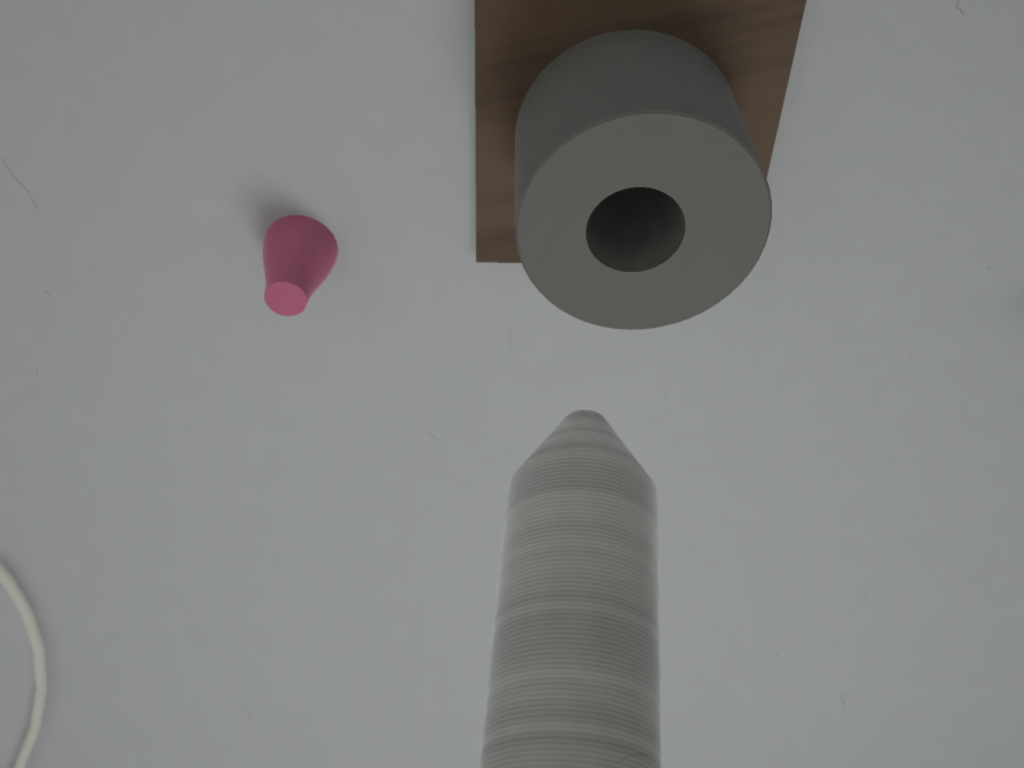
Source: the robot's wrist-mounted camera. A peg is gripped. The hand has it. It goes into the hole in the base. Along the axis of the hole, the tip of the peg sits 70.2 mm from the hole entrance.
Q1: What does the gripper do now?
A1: Tilt the peg's rear end 6 degrees right and 9 degrees to the near side, pivoting on its leading end. Shift the peg 12.9 mm right and 14.3 mm to the far side. Then slide it straight in.

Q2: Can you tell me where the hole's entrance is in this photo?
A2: [635, 231]

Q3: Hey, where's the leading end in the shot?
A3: [585, 422]

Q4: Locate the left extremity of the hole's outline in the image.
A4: [586, 238]

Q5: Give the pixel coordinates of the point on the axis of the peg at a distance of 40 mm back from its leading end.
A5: [573, 691]

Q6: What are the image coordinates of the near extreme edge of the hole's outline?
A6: [630, 187]

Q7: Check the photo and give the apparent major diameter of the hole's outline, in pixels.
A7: 101 px

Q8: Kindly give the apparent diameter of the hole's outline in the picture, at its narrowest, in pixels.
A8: 84 px

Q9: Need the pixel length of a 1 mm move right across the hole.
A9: 4.8

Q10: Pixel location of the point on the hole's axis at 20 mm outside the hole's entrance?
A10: [645, 286]

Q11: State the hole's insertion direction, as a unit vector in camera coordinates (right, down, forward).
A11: [0.00, -0.66, 0.75]

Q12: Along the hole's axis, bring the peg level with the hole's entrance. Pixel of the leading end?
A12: [564, 181]

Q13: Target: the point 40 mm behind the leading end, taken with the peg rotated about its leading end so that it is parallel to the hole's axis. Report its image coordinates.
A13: [605, 666]
